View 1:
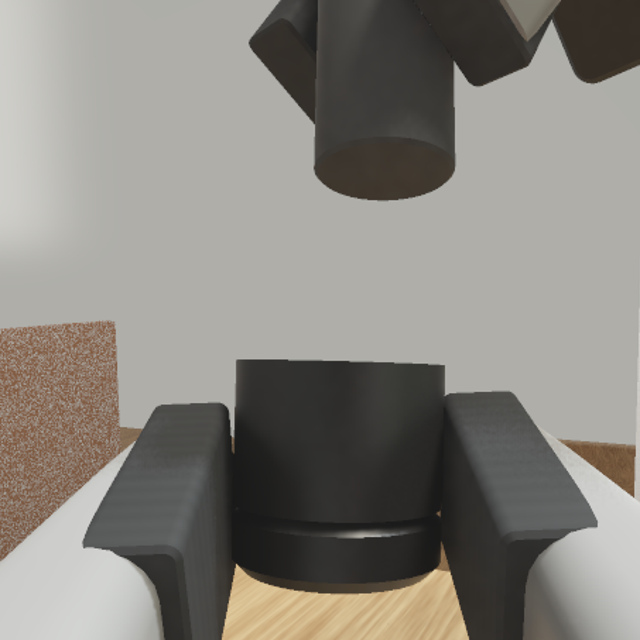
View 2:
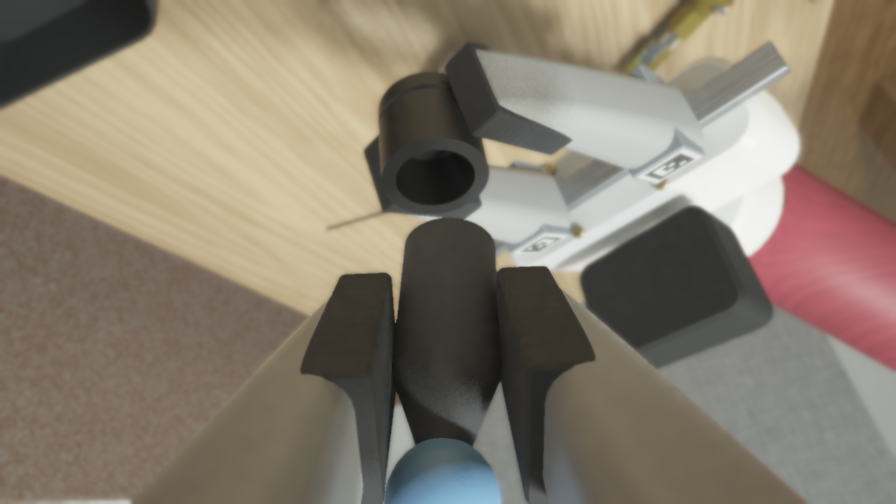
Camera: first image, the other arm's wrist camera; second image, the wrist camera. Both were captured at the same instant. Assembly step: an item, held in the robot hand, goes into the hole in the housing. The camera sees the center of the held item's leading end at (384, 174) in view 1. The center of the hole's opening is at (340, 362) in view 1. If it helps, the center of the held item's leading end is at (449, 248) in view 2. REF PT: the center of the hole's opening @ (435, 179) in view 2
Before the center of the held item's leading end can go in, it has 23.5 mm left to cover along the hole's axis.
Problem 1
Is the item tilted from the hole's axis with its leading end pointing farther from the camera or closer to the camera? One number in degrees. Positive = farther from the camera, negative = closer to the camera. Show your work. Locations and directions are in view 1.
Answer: Leading end at (384, 174)
20 mm back along its center line: (384, 29)
If it were straight, that would be at (388, 14)
The difference has a component of 12.8 px farther from the camera
At about 3.75 px/mm, that's 12.8 / 3.75 = 3.4 mm
Its rear end leans asin(3.4 / 20) = 10° that way, so its leading end points closer to the camera
=> -10
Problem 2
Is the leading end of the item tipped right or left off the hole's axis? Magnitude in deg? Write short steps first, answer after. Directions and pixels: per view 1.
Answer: Leading end at (384, 174)
20 mm back along its center line: (384, 29)
If it were straight, that would be at (388, 14)
The difference has a component of 2.3 px left
At about 7.92 px/mm, that's 2.3 / 7.92 = 0.3 mm
Its rear end leans asin(0.3 / 20) = 1° that way, so its leading end points right
=> Right, 1 degree
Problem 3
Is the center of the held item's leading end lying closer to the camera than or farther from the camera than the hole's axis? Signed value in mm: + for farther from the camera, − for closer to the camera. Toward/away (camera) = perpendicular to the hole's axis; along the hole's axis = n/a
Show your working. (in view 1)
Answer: View 1: leading end at (384, 174), hole at (340, 362)
View 2: leading end at (449, 248), hole at (435, 179)
Let g be the gap along the axis, d the offset away from view 1's camera, and s the offset to the right in view 1
s ≈ 4.7 mm
In view 1 it looks 23.5 mm out along the axis: 1.0 g - 0.02 d = 23.5
In view 2 it looks 0.9 mm across the axis (right is positive): -0.69 d + 0.73 s = 0.9
Solving: g = 23.6 mm, d = 3.7 mm
=> 3.7
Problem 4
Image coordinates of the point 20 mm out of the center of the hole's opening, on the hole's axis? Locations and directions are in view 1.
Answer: (345, 194)
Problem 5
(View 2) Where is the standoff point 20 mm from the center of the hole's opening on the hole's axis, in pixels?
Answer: (445, 251)
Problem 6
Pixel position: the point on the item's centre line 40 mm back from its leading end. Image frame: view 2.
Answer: (443, 460)
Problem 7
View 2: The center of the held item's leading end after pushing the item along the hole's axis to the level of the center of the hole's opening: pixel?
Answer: (437, 160)
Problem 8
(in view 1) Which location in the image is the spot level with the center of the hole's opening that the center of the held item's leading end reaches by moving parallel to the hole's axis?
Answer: (379, 364)
